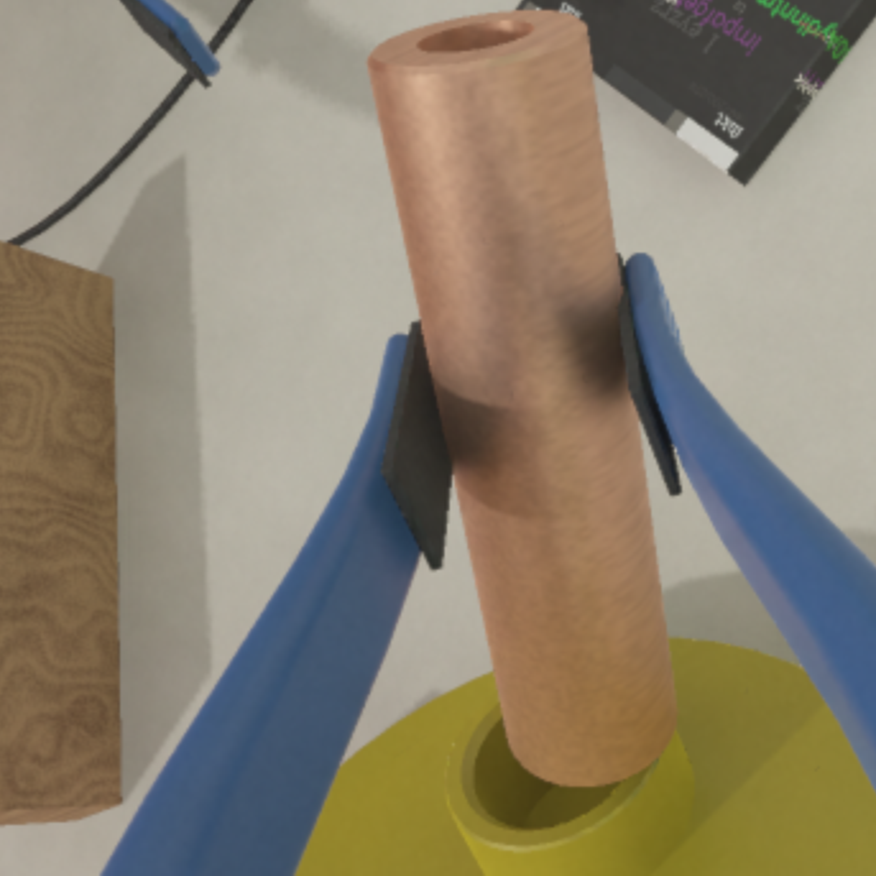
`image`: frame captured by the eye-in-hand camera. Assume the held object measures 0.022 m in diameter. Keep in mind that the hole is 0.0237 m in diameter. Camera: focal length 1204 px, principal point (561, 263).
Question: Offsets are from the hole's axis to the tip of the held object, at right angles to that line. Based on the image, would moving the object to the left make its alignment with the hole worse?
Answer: No

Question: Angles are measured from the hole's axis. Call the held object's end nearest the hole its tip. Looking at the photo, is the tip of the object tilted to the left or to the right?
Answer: To the left.

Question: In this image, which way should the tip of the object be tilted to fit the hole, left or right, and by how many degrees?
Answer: Right, 12 degrees

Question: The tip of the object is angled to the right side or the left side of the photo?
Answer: It is angled to the left side.

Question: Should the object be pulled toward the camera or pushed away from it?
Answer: pushed

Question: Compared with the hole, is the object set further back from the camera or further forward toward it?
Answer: Further forward
